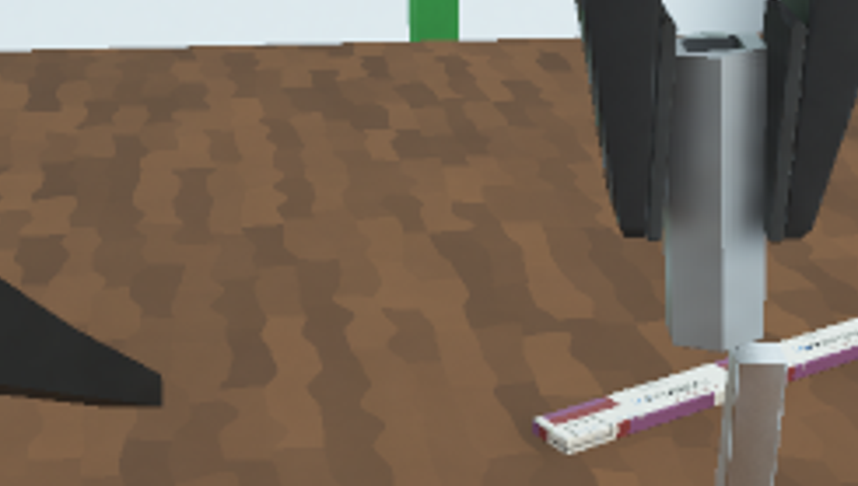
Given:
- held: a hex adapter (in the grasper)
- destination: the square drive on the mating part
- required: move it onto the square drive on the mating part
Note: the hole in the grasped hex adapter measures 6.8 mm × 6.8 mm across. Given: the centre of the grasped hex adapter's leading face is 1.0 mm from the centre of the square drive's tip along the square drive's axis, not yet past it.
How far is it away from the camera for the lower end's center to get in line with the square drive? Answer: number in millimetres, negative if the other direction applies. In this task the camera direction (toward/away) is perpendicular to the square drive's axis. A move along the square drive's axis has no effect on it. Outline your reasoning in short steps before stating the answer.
Lower end at [714, 332], square drive at [758, 353]
Gap along the axis ≈ 1.0 mm
Pushed straight on, it lands at [713, 340]
Its miss has a component of 9.4 px away from the camera
Scale that way ≈ 3.2 px/mm
Offset = 9.4 / 3.2 = 2.9 mm
Final answer: -2.9
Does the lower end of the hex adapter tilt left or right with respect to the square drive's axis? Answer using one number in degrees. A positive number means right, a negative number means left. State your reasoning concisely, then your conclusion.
Lower end at [714, 332]
30 mm back along its center line: [712, 96]
If it were straight, that would be at [736, 96]
The difference has a component of 23.8 px left
At about 8.63 px/mm, that's 23.8 / 8.63 = 2.8 mm
Its tail end leans asin(2.8 / 30) = 5° that way, so its lower end points right
Final answer: 5
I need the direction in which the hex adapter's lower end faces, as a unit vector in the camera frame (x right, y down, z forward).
[0.07, 0.87, 0.48]
